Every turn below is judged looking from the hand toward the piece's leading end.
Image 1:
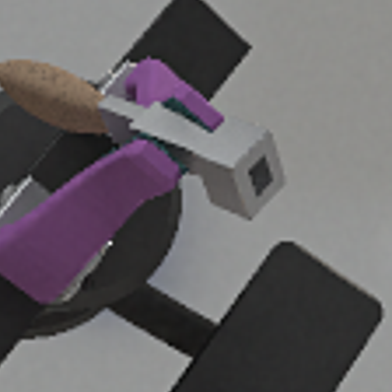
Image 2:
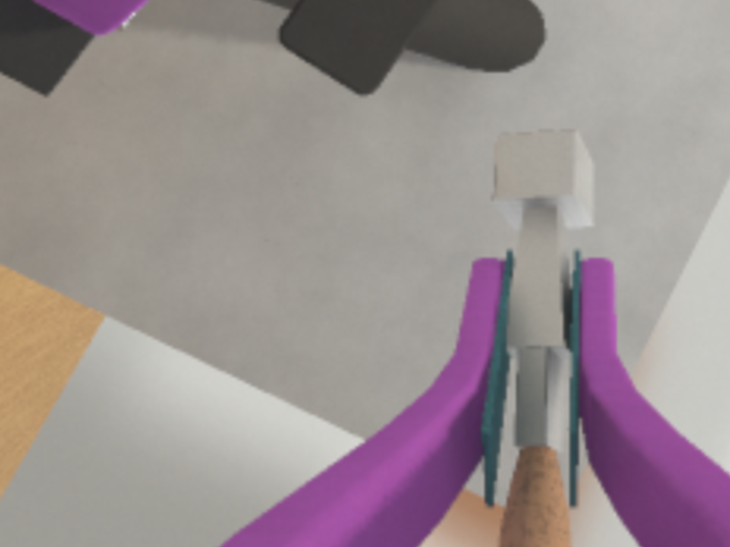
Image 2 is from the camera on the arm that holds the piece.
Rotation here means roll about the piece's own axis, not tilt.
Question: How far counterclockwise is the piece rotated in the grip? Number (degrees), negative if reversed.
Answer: 10
